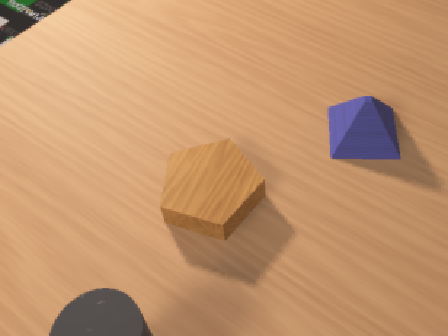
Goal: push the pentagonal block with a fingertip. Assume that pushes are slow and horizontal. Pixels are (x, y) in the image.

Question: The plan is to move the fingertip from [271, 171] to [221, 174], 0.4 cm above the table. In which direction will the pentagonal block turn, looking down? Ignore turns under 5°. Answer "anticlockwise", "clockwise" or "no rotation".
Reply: anticlockwise
